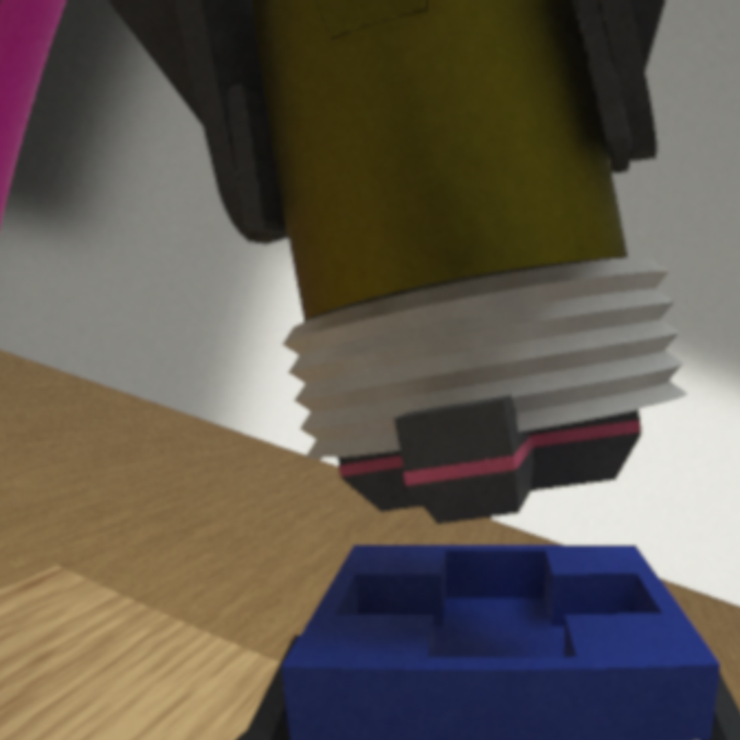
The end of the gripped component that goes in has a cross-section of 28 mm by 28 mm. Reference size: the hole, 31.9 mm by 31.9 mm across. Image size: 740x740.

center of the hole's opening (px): (498, 593)
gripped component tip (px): (500, 488)
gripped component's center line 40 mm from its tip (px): (425, 82)
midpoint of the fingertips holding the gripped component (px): (444, 193)
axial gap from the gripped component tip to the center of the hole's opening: 12 mm
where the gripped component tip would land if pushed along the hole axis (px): (500, 603)
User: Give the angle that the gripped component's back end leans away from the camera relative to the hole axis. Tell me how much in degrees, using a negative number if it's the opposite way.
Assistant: 0
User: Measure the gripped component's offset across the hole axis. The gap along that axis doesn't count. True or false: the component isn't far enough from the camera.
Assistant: True
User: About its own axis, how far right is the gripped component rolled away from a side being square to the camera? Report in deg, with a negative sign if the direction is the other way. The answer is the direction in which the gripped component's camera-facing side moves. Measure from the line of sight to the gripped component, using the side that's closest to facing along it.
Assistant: -12
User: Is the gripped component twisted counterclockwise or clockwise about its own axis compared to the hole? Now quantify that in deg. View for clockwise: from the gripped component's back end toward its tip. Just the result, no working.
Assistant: clockwise, 11 degrees
